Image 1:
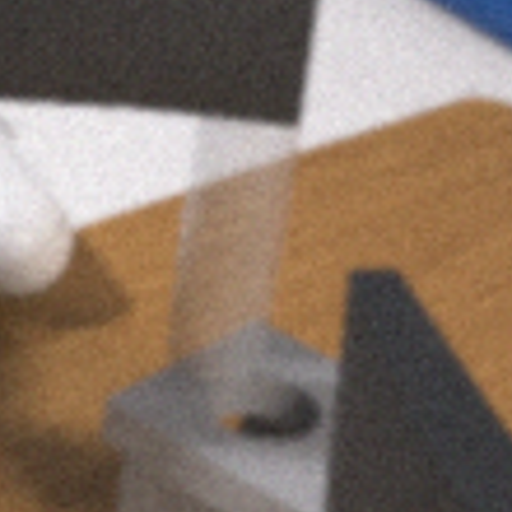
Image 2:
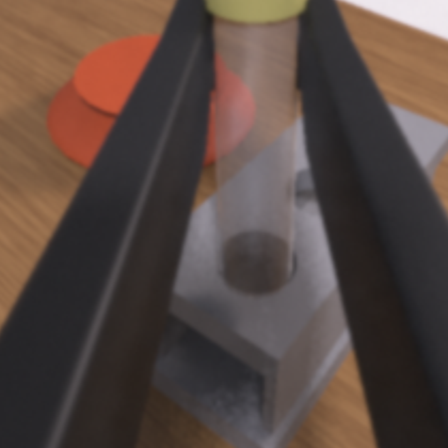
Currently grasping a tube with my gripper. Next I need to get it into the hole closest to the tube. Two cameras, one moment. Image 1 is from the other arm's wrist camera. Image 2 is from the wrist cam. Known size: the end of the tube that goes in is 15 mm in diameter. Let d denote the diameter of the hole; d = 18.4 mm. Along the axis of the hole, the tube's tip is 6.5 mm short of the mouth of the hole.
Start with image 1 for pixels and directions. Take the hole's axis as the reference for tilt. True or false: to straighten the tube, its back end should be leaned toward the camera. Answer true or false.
true

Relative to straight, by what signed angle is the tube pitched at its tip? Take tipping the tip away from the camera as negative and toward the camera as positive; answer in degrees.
+2°

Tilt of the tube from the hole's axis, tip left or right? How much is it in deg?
0°
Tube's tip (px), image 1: x=213, y=362
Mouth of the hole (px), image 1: x=264, y=407
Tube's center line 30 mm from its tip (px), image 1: x=239, y=185
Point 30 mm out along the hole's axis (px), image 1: x=294, y=238
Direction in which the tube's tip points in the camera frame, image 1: [-0.07, 0.86, 0.51]
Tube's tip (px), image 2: x=255, y=272
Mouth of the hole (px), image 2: x=256, y=260
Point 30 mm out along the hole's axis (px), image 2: x=262, y=156
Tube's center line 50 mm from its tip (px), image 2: x=255, y=72
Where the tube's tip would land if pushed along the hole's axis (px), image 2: x=254, y=293
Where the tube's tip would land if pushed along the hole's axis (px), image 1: x=207, y=397

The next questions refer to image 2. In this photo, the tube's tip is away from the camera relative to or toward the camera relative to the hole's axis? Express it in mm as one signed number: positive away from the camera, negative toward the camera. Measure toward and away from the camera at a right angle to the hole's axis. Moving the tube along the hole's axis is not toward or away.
-9
